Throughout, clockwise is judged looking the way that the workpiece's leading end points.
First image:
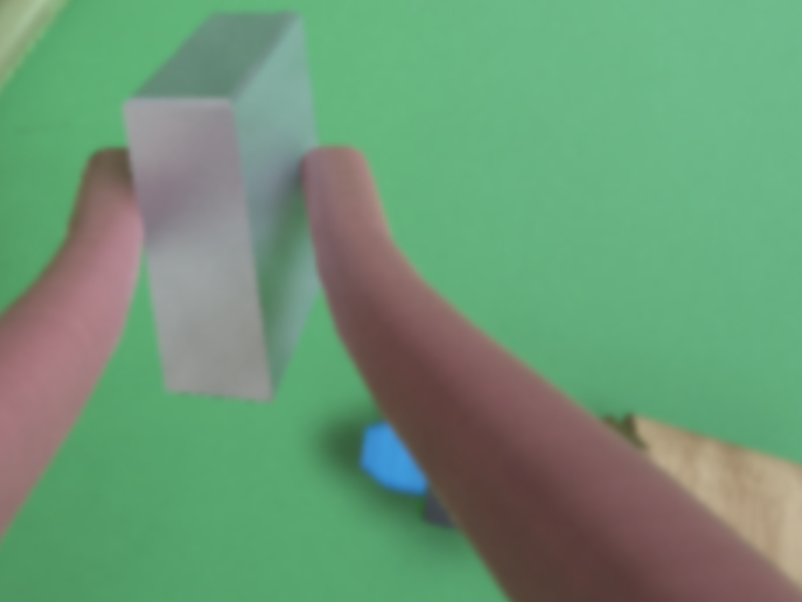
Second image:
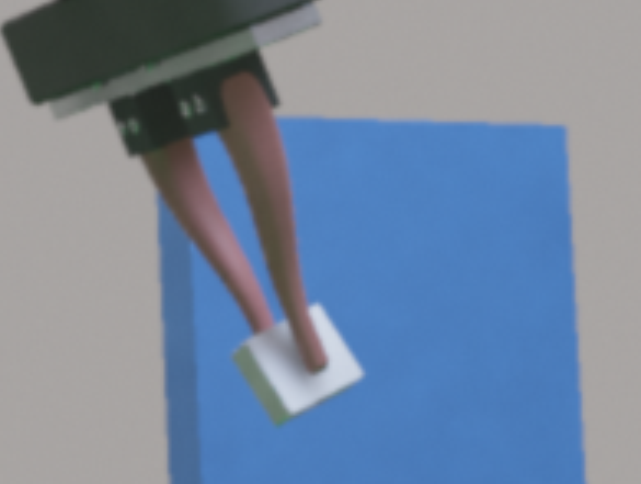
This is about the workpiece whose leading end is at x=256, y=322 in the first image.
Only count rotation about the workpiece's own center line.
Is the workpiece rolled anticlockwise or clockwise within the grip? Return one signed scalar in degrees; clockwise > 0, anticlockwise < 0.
18
